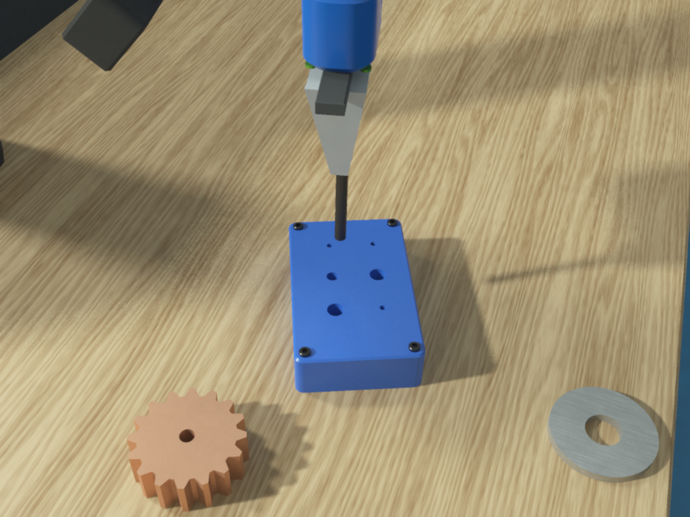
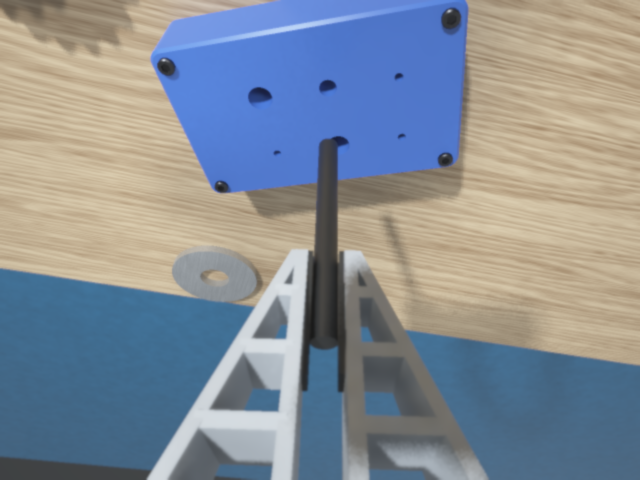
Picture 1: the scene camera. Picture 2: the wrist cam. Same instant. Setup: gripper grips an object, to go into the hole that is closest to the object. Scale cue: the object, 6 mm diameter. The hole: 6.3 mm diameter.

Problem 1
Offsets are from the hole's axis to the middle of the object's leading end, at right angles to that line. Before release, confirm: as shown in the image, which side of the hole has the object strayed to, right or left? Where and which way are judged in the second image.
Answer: Right
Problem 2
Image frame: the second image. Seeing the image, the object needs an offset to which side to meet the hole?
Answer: The left
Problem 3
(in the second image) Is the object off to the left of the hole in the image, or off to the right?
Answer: It's off to the right.
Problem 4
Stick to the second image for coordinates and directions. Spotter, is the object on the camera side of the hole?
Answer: No
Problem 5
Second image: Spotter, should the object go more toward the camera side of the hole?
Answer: Yes
